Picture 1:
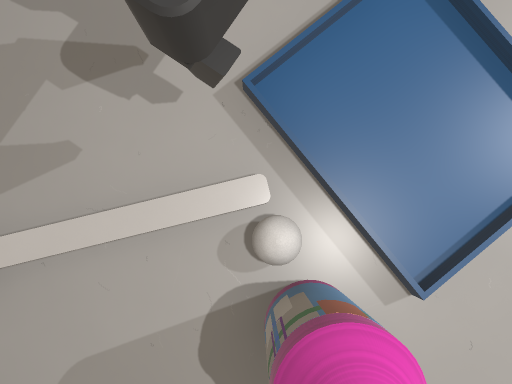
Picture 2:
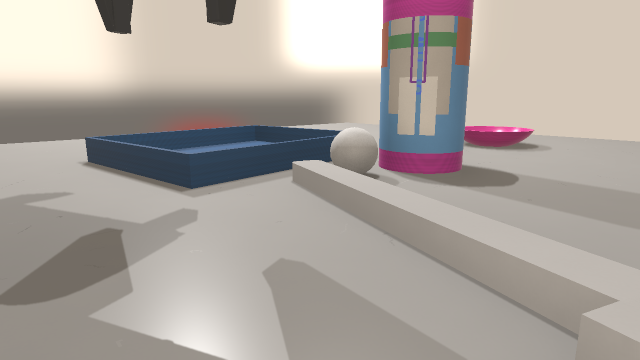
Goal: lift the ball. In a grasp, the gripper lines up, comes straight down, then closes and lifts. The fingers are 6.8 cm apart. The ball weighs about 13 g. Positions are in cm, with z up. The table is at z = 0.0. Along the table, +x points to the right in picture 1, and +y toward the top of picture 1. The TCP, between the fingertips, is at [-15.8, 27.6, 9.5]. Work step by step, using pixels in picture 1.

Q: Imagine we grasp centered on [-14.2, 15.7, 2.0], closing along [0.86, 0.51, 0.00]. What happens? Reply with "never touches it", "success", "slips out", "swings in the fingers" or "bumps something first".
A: Open fingertips: [233, 268] and [319, 216]
Their height above the table: 2.0 cm
Way in: clear.
The fingers overlap it by 1.4 cm from their tips.
Width at the pads: 3.2 cm
Once gripped, the pads press on it about 10° from head-on.
Weight: about 13 g
Center of mass: [276, 240], 0.1 cm horizontally from the middle of where it's gripped
The pads can hold that.
Answer: success
